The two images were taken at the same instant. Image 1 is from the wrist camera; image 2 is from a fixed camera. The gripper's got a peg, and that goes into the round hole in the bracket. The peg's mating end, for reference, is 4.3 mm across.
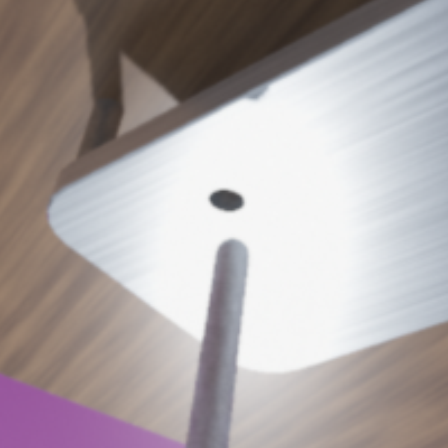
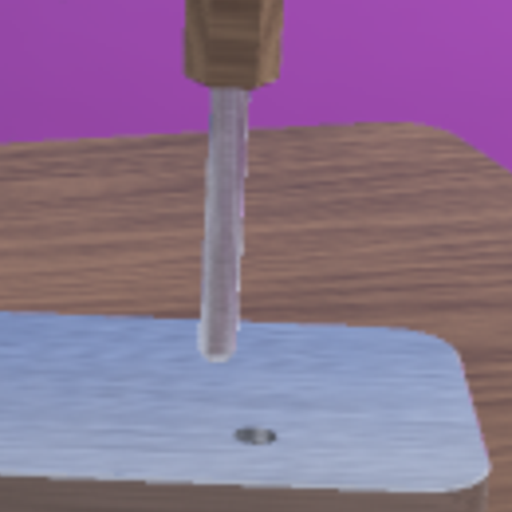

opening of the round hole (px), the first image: [226, 200]
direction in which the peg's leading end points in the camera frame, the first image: [0.10, -0.64, 0.76]
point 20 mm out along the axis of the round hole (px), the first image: [205, 336]
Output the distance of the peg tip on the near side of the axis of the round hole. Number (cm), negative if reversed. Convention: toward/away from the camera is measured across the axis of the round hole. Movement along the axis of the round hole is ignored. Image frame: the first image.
0.53
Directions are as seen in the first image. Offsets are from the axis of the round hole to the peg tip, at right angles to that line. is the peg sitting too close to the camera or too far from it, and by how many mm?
too close to the camera, 5.3 mm
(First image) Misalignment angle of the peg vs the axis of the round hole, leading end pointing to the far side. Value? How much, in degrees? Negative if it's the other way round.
0
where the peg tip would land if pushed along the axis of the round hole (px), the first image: [243, 177]
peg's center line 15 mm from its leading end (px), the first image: [219, 355]
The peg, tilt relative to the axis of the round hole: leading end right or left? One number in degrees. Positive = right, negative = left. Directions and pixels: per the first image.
-1
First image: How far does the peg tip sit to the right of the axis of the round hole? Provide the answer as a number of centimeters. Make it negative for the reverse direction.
0.18
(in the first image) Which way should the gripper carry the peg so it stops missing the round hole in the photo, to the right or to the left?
It should carry it to the left.
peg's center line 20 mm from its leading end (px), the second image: [225, 196]
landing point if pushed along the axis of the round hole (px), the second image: [212, 441]
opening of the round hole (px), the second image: [255, 435]
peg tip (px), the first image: [234, 241]
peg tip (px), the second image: [216, 361]
